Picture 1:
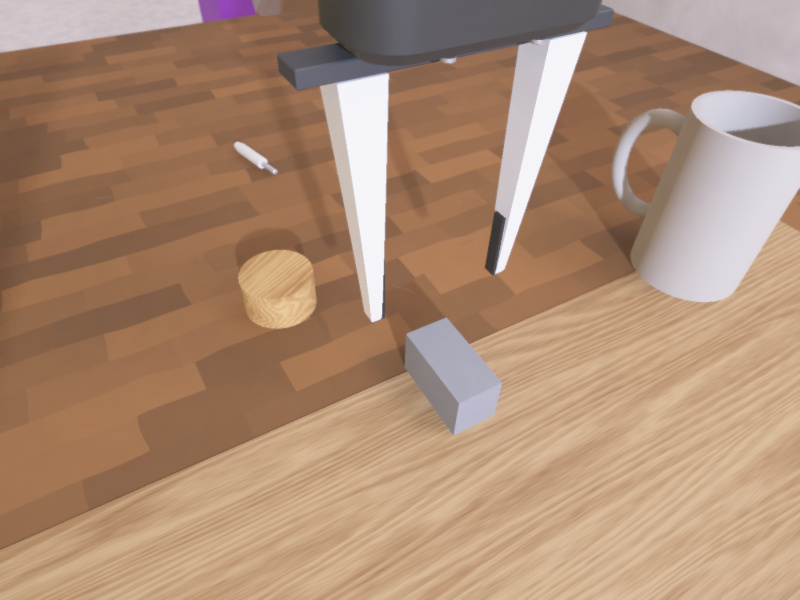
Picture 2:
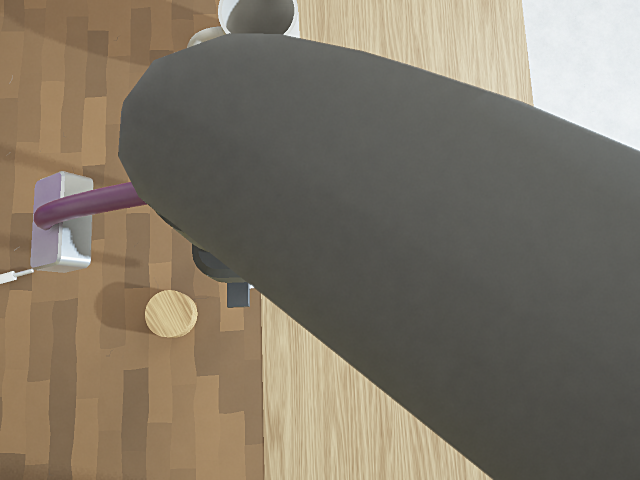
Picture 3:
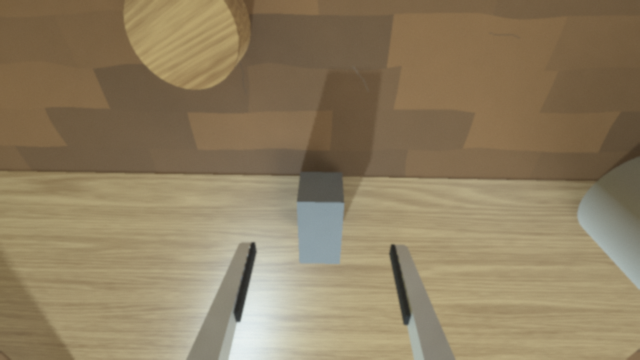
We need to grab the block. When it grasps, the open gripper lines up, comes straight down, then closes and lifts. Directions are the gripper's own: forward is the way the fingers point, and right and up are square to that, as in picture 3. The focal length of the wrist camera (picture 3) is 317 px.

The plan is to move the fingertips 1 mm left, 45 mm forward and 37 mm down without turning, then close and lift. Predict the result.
It's held firmly, and lifts cleanly.

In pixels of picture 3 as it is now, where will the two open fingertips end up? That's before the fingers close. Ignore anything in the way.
(273, 233) and (368, 234)

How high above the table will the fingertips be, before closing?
9 mm

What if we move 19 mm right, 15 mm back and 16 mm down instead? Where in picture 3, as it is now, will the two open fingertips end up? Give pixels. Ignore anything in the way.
(296, 298) and (432, 300)

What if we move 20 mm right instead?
(300, 247) and (434, 249)

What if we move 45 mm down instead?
(265, 304) and (378, 306)

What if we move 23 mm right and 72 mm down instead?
(308, 331) and (412, 333)
